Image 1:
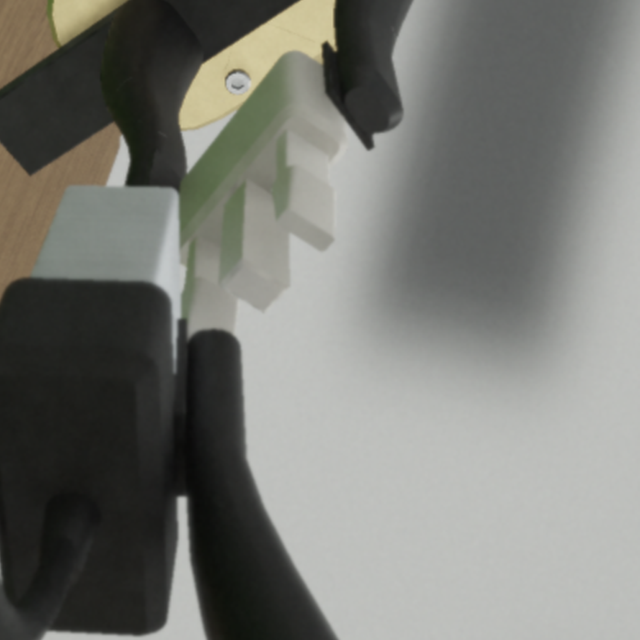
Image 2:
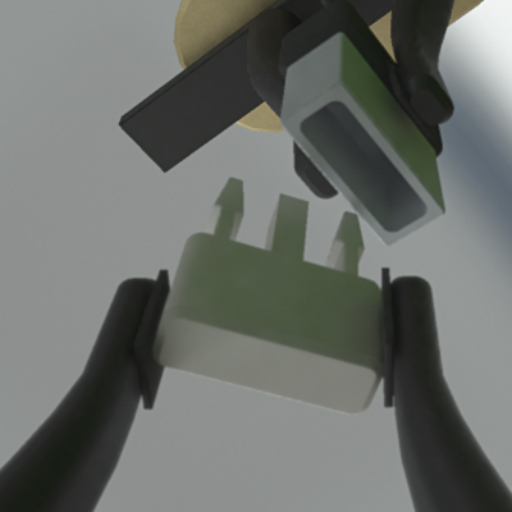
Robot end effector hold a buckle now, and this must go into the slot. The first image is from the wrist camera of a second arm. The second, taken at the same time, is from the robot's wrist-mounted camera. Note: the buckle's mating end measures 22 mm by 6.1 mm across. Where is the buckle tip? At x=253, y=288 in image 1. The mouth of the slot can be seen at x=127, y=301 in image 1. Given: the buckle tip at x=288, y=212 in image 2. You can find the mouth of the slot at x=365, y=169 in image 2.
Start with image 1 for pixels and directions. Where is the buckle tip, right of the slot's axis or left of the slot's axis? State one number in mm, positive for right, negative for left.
+13
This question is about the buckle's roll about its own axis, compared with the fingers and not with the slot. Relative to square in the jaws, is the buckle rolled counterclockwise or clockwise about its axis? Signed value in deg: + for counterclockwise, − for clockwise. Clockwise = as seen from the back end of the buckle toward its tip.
-19
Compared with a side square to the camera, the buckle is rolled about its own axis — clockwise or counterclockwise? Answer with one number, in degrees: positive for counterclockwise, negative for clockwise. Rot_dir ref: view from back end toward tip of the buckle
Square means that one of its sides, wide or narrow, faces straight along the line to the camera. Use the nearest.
+34
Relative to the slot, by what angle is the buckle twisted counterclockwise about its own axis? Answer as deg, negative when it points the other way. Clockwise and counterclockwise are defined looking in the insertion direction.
+35
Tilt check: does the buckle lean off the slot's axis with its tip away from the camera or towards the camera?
away
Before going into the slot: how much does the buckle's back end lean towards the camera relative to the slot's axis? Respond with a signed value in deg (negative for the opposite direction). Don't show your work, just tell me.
+2
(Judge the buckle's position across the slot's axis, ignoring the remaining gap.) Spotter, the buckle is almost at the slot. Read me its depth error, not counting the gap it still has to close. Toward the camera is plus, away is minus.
+3 mm
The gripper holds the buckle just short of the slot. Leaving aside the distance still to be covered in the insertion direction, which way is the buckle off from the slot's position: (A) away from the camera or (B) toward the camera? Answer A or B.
B
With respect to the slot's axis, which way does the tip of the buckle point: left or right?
right
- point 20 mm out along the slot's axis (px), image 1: x=150, y=209
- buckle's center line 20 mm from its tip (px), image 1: x=256, y=191
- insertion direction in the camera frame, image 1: [-0.07, 0.46, -0.88]
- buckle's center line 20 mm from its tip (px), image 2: x=278, y=291
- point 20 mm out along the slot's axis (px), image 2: x=368, y=249
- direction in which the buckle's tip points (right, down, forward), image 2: [0.00, -0.46, 0.89]
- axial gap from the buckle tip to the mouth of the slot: 1 mm
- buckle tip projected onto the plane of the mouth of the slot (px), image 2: x=289, y=208
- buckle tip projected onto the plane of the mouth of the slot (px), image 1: x=253, y=295
